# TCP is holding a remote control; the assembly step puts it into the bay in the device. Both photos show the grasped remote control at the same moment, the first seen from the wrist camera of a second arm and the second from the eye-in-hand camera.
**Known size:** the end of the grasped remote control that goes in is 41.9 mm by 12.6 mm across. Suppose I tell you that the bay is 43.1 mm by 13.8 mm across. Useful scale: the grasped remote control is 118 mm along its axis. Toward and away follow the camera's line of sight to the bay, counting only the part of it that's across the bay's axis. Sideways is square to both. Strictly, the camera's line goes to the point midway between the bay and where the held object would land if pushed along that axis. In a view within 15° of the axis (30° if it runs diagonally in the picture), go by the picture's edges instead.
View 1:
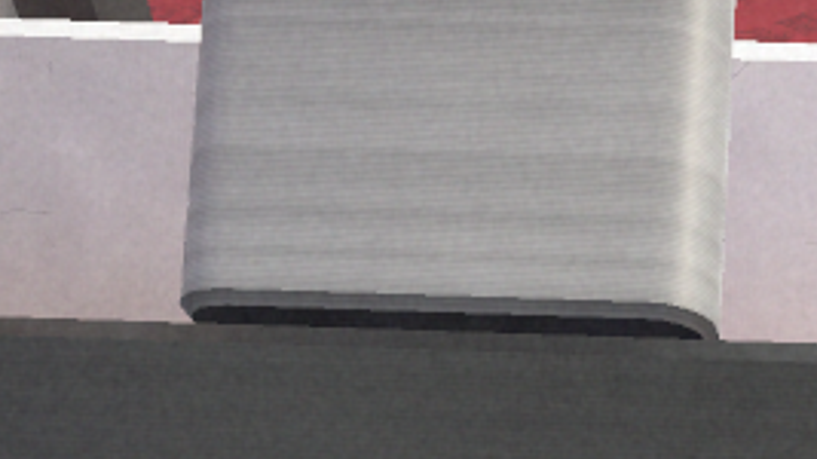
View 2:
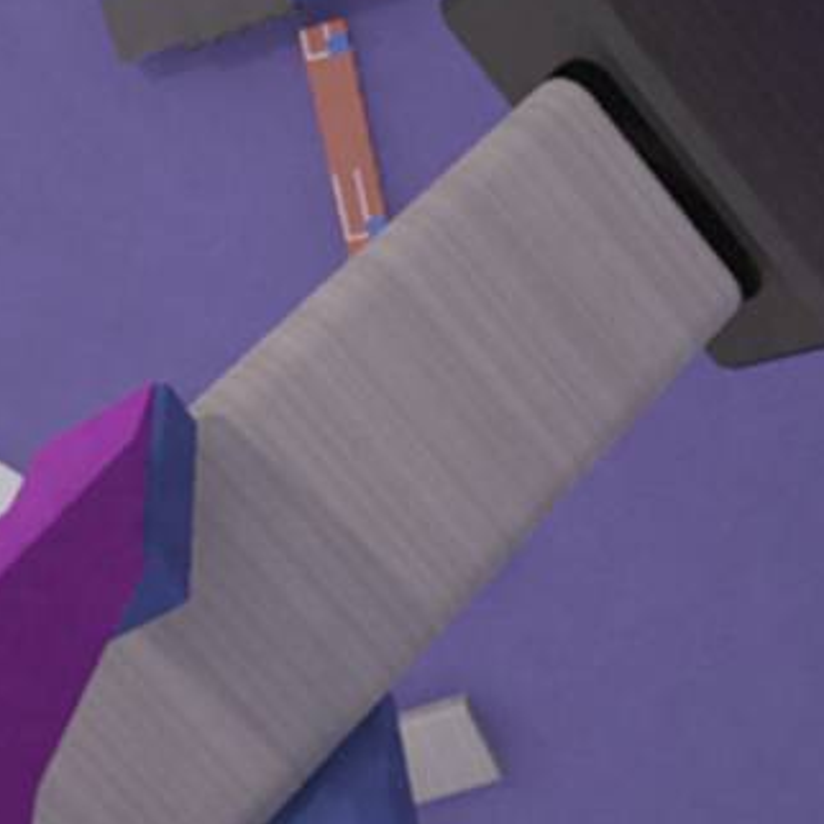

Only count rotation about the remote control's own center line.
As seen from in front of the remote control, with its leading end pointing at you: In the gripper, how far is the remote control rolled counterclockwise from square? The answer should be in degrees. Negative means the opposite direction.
-18

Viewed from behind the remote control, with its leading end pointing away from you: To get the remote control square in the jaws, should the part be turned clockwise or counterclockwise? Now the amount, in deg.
clockwise, 18 degrees

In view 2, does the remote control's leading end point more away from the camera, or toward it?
away
